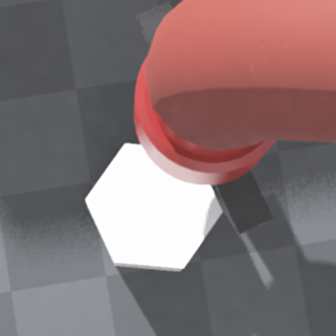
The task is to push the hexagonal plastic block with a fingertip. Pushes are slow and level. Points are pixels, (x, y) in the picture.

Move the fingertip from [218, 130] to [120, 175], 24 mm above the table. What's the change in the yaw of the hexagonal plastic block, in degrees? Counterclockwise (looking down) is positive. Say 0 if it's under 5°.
34
